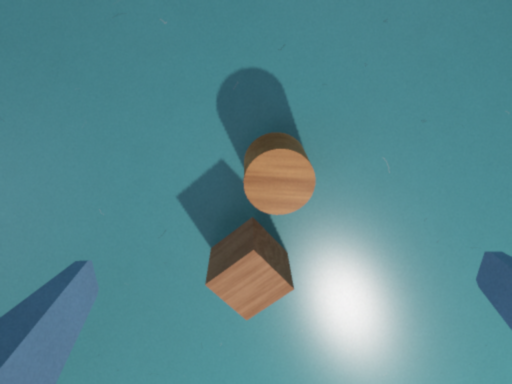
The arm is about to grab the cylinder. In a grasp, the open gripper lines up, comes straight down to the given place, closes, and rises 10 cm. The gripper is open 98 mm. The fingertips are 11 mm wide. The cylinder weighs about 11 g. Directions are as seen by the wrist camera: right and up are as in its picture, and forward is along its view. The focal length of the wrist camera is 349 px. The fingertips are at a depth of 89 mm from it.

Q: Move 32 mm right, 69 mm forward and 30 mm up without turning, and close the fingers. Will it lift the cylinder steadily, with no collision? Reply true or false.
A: true

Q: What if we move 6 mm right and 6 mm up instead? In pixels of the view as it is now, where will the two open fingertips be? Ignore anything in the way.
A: (119, 252) and (503, 243)

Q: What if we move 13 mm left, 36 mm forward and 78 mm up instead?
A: (106, 30) and (379, 27)

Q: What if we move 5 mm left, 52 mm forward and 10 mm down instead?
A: (141, 268) and (384, 262)
